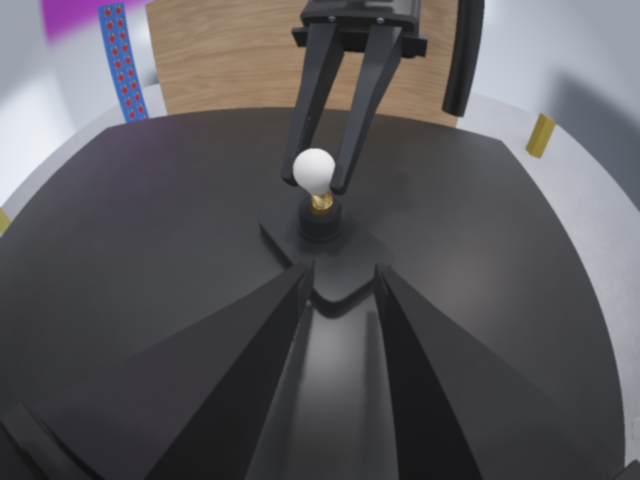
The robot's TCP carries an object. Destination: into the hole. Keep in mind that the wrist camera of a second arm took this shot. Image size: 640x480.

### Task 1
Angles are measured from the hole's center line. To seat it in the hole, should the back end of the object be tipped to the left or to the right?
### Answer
right
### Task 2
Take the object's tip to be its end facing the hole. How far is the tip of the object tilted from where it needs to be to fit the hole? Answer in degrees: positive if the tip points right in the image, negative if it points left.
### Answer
+11°
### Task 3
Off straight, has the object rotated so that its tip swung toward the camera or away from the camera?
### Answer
Away from the camera
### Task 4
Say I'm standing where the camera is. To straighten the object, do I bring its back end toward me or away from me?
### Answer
Away
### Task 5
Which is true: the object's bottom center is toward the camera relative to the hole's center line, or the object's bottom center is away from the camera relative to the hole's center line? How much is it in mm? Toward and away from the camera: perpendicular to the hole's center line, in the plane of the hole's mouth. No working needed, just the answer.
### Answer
Away, 1.5 mm
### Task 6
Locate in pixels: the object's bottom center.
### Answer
[322, 203]
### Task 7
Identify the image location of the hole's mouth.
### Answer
[320, 207]
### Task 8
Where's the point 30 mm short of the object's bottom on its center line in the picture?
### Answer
[312, 163]
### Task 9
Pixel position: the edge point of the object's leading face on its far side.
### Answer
[322, 196]
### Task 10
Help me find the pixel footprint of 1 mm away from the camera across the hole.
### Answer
1.1
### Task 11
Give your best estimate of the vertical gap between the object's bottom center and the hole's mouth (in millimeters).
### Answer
2.5 mm
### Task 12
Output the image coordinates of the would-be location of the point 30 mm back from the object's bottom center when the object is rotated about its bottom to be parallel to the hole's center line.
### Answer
[323, 160]
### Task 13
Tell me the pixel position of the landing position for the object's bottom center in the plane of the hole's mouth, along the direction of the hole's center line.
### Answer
[322, 206]
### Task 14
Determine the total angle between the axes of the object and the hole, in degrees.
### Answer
12°
